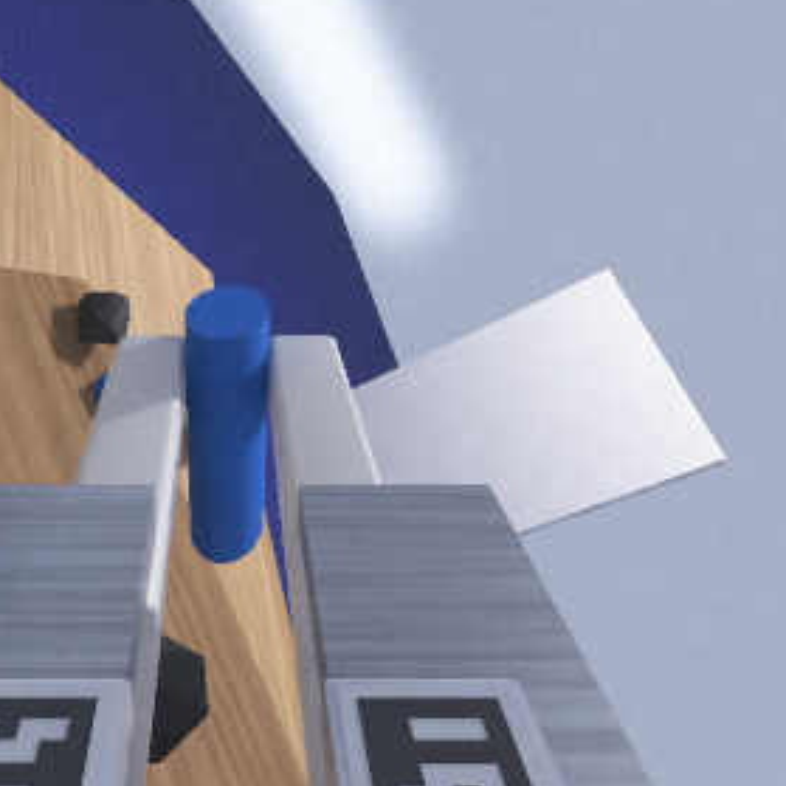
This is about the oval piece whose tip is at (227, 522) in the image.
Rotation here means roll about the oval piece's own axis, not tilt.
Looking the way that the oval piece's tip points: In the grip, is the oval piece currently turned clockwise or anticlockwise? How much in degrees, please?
Clockwise, 6.8°
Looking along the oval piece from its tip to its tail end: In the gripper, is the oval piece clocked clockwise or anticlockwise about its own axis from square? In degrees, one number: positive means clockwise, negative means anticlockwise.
-6.8
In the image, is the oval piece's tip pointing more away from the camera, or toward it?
Away
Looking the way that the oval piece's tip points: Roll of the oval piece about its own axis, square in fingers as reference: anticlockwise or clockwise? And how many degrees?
Clockwise, 6.8°
